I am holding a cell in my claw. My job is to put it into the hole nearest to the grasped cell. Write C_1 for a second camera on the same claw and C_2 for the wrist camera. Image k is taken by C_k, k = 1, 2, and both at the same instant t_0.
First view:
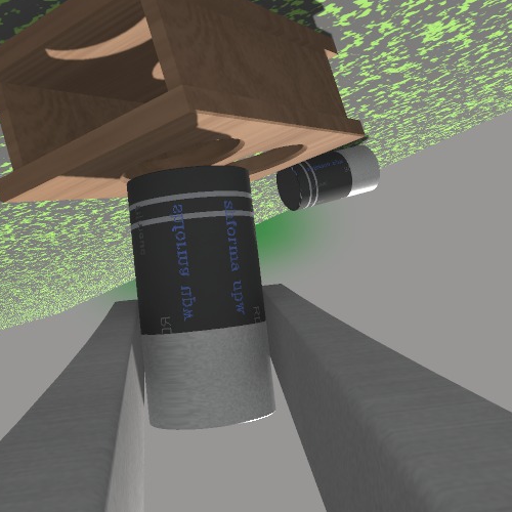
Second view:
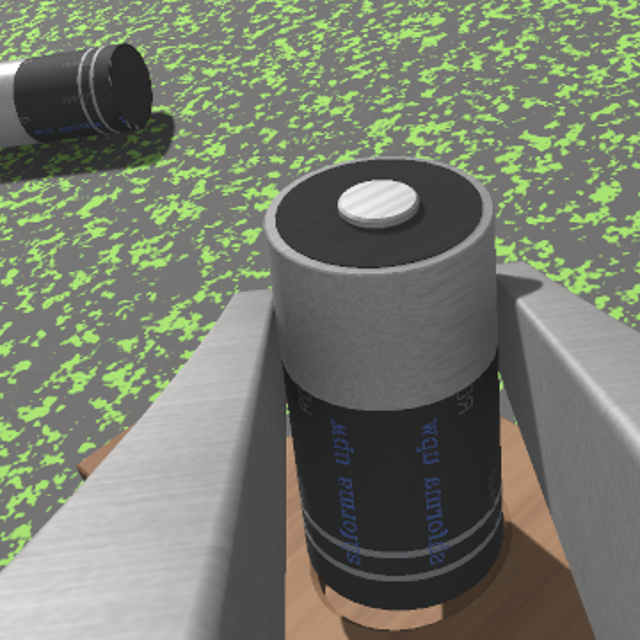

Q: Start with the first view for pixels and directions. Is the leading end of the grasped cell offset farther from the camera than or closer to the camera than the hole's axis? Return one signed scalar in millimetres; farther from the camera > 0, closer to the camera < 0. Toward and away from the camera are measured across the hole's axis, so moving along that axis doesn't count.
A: -1.9

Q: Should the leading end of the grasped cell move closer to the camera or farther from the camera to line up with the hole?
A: farther

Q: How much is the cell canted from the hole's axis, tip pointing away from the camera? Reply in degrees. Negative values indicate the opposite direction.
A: -0.4
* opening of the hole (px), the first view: (182, 162)
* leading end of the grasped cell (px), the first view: (187, 177)
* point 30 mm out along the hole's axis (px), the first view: (223, 296)
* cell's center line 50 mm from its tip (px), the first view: (213, 416)
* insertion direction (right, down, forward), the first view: [-0.29, -0.95, 0.11]
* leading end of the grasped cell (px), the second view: (404, 533)
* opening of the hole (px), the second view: (409, 541)
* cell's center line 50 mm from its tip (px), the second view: (378, 208)
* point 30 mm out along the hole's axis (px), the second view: (352, 376)
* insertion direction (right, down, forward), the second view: [0.24, 0.84, 0.49]
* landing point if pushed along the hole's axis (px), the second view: (411, 552)
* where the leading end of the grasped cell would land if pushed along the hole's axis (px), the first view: (182, 160)
